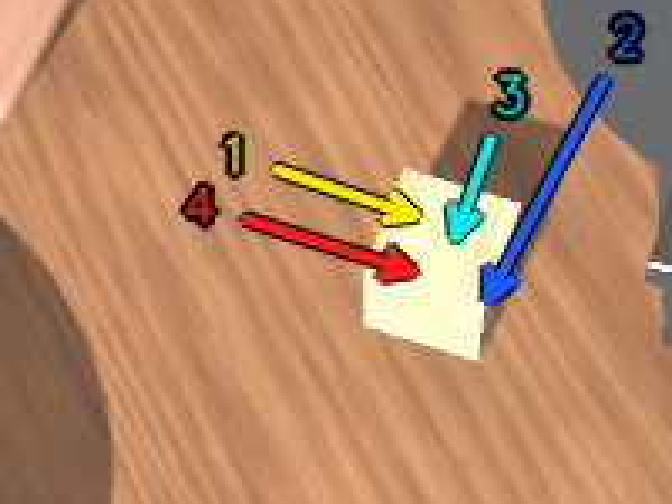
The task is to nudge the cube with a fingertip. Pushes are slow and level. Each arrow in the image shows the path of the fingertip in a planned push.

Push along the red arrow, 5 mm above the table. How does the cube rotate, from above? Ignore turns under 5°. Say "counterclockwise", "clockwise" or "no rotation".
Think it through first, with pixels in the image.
The push goes from (245, 219) to (411, 271).
In the image, it goes mostly right.
The center of mass is at (441, 265). Projected to the push's height, it's at (440, 281).
The push's line passes through the center of mass.
Pushing right, through the center of mass, slides it with almost no turn.
Answer: no rotation
